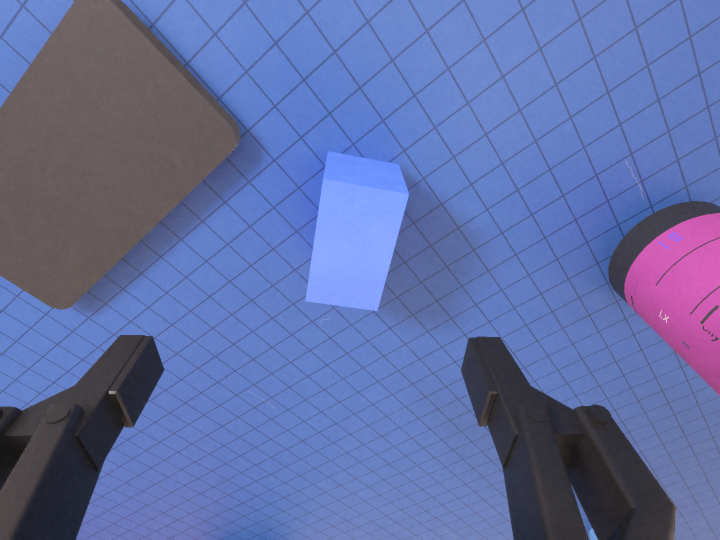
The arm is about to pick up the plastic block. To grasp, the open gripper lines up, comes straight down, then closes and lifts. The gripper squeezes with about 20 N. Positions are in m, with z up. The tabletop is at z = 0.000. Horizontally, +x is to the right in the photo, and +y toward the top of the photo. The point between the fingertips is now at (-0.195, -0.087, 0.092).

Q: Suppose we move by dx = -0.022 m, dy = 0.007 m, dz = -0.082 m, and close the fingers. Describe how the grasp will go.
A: A finger hits the plastic block on the way in.

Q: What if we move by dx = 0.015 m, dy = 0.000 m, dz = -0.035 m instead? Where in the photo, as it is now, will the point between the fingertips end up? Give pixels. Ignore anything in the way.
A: (360, 286)

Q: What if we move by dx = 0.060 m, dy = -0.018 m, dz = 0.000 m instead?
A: (499, 390)
